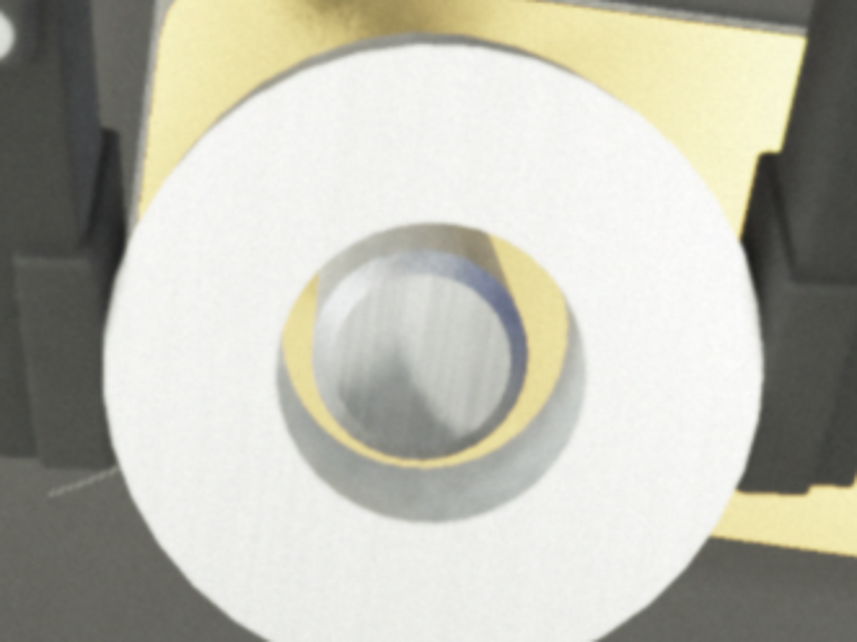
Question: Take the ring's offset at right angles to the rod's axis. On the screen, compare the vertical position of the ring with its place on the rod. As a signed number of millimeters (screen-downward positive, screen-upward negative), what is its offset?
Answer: -6 mm

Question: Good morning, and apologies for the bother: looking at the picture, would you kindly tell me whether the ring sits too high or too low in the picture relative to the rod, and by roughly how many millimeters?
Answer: Too high, by 6 mm
